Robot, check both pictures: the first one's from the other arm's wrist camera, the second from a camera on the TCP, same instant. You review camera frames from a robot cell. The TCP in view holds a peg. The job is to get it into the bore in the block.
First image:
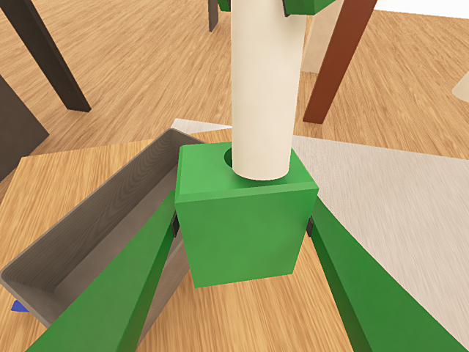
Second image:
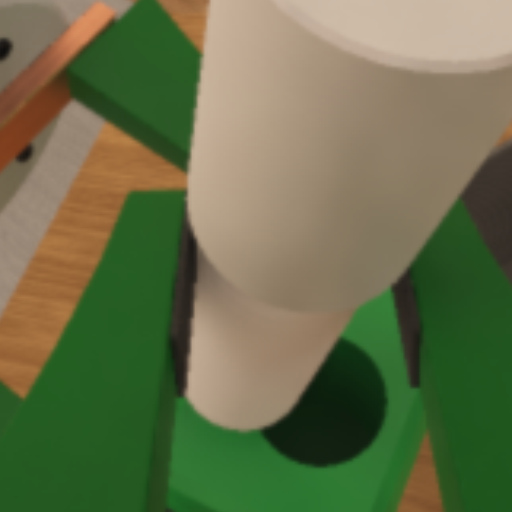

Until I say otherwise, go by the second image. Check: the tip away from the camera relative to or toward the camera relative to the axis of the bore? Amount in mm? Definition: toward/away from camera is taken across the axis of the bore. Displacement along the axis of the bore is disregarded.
away, 5.1 mm
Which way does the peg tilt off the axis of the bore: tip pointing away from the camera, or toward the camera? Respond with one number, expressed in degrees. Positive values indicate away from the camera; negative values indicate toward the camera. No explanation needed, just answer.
7.0
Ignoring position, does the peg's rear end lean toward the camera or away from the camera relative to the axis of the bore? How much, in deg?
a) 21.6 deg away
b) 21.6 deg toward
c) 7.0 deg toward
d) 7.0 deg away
c
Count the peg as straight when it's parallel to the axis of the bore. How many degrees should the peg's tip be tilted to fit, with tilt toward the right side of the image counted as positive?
9.1°
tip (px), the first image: (260, 166)
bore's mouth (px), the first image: (249, 156)
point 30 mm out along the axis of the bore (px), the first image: (252, 82)
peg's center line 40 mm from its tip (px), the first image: (266, 39)
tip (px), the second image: (242, 363)
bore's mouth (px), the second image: (319, 397)
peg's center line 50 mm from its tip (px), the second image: (287, 245)
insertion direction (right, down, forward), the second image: [0.06, 0.59, 0.80]
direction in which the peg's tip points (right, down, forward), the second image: [-0.11, 0.50, 0.86]
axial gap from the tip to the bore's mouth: 3.7 mm
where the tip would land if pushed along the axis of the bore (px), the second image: (243, 372)
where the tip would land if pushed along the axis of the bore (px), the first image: (259, 174)
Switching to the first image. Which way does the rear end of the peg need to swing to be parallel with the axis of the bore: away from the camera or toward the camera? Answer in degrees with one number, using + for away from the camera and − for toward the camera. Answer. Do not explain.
-11.4
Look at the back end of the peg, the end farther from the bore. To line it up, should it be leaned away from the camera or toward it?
Toward it
